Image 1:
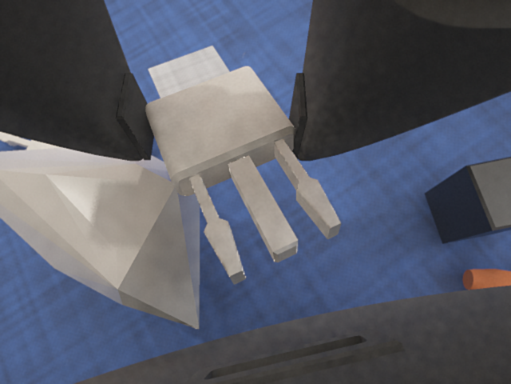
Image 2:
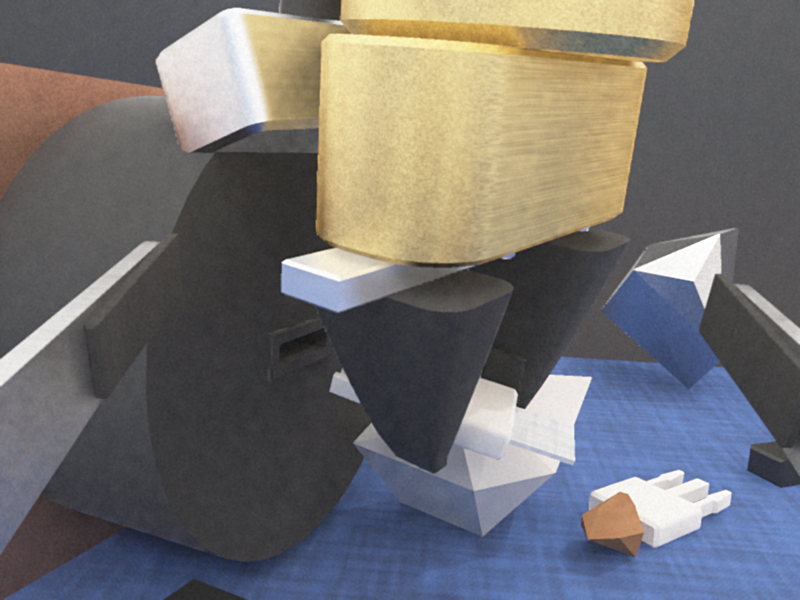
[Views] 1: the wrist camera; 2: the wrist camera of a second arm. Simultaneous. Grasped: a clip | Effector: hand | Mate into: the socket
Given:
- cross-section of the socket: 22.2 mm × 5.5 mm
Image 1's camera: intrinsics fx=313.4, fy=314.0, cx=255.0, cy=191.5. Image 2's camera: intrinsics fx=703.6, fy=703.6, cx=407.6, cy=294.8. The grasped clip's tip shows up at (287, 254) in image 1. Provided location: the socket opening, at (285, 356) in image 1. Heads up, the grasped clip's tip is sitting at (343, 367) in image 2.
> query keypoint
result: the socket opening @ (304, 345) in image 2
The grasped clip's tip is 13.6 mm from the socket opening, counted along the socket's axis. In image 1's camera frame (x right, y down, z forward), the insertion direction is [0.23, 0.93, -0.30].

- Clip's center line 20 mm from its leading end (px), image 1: (238, 164)
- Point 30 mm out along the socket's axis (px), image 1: (239, 160)
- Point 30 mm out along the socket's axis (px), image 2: (412, 363)
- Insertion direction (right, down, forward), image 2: [-0.91, -0.11, 0.39]
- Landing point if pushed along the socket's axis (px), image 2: (295, 359)
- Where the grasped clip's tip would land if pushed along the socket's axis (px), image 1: (311, 346)
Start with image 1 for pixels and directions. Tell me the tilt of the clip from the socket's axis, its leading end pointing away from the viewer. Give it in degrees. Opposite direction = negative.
-14
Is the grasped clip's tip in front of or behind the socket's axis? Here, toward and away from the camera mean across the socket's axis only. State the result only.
Behind
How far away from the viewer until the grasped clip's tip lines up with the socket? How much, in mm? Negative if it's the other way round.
-2.7
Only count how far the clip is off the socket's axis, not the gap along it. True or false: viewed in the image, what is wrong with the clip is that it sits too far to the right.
True
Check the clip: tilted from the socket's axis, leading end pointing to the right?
Yes
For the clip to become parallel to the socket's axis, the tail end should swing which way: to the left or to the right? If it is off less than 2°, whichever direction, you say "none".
Right
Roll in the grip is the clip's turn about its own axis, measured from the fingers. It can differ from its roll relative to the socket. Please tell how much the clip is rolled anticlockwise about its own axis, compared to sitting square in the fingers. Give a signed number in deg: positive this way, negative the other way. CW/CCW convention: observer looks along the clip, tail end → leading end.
-6
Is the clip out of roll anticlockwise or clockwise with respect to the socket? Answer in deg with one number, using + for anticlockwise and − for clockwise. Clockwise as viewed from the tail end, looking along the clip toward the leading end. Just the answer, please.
5
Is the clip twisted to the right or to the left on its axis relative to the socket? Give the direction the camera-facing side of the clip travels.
Right
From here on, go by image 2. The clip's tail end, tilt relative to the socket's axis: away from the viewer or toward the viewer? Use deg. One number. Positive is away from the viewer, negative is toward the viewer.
17
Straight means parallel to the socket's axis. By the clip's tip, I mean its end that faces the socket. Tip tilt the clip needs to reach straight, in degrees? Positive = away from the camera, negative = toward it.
+17°
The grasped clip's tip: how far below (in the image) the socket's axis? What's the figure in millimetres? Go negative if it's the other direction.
3.8
